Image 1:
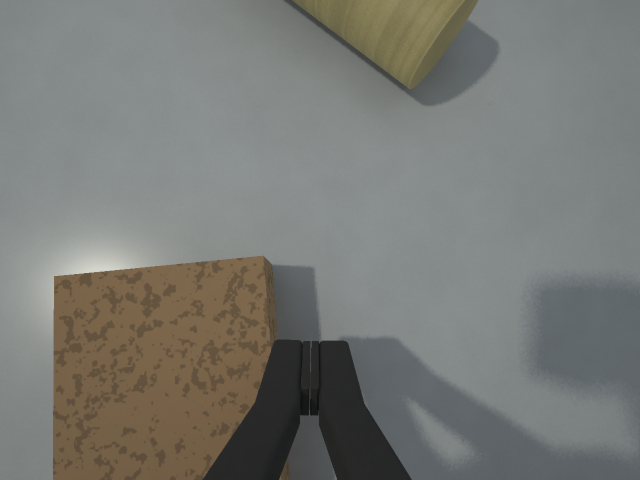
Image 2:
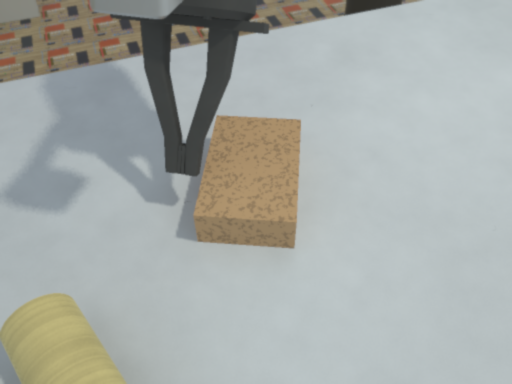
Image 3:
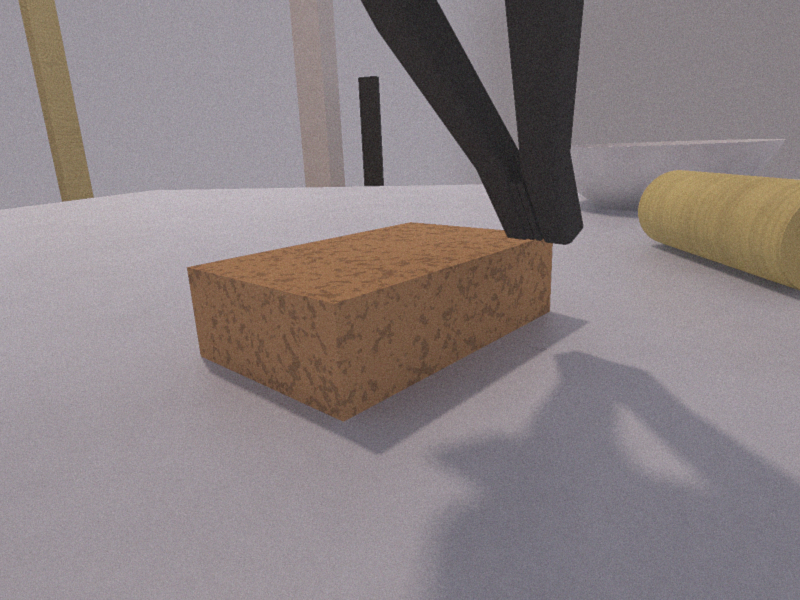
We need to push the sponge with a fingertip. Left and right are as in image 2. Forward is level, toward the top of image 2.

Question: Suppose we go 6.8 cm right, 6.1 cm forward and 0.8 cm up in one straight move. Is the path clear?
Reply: Yes
